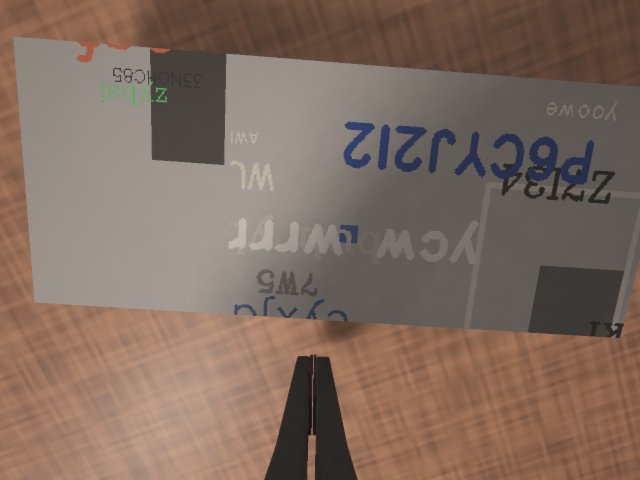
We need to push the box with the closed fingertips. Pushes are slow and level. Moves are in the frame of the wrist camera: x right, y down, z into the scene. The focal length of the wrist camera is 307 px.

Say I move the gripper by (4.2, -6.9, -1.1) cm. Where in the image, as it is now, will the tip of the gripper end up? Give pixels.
(442, 171)

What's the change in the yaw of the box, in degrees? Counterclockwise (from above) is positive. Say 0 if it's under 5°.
31

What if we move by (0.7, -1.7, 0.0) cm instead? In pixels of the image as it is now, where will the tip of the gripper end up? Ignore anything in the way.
(333, 324)

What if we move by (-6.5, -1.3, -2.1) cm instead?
(84, 357)

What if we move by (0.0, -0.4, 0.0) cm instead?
(313, 360)

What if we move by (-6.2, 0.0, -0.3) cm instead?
(131, 375)

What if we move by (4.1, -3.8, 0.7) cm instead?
(422, 263)
